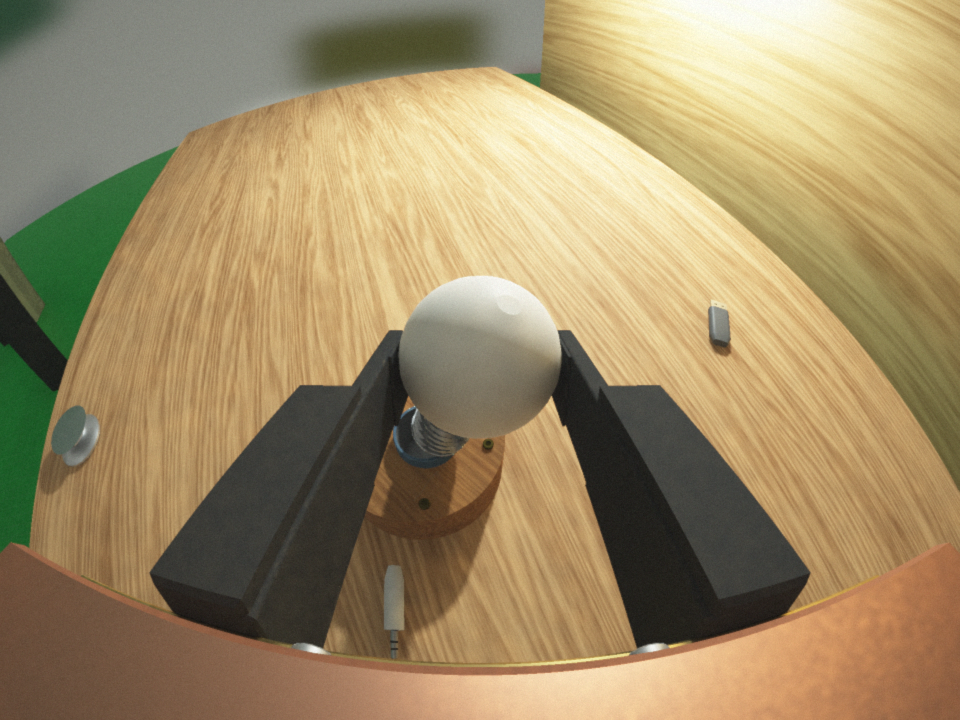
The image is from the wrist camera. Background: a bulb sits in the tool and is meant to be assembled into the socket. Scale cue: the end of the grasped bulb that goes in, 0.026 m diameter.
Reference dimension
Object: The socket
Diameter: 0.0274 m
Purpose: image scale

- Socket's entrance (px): (425, 431)
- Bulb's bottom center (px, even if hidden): (438, 431)
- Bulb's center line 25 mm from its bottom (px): (453, 404)
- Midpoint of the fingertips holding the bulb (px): (479, 360)
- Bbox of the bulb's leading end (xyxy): [412, 407, 464, 455]
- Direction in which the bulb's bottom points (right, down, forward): [-0.31, 0.56, 0.77]
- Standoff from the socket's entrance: 3.9 mm
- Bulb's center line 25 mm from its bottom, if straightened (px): (433, 400)
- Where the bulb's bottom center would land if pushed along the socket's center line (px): (439, 435)
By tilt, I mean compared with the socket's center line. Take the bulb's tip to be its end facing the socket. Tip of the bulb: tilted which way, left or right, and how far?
17° to the left
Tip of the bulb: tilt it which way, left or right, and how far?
17° to the right
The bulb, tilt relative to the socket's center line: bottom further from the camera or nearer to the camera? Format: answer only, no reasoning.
Further
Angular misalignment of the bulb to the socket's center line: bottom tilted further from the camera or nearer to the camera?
Further
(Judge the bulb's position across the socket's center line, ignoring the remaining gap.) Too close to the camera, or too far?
Too close.
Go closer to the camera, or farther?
Farther.
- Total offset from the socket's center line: 6.9 mm
